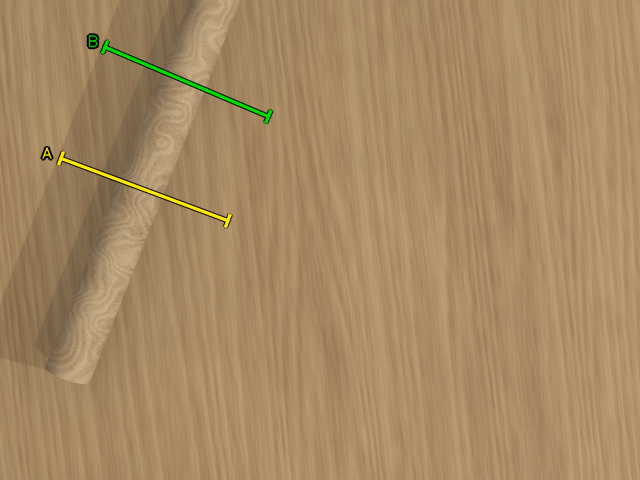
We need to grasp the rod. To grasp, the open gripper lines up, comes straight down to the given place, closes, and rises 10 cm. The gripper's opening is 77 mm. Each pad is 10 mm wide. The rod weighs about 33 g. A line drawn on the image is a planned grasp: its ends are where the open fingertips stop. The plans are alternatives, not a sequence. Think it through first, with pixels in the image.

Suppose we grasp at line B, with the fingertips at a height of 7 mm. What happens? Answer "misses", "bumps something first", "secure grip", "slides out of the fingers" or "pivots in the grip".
Open fingertips: [105, 47] and [268, 116]
Way in: clear.
The fingers overlap it by 13 mm from their tips.
Width at the pads: 19 mm
Once gripped, the pads press on it head-on.
Weight: about 33 g
Center of mass: [143, 182], 47 mm horizontally from the middle of where it's gripped
The pads can hold that.
Answer: secure grip

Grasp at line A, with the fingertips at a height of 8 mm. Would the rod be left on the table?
Open fingertips: [60, 158] and [227, 220]
Way in: clear.
The fingers overlap it by 12 mm from their tips.
Width at the pads: 19 mm
Once gripped, the pads press on it head-on.
Weight: about 33 g
Center of mass: [143, 182], 3 mm horizontally from the middle of where it's gripped
The pads can hold that.
Answer: No.
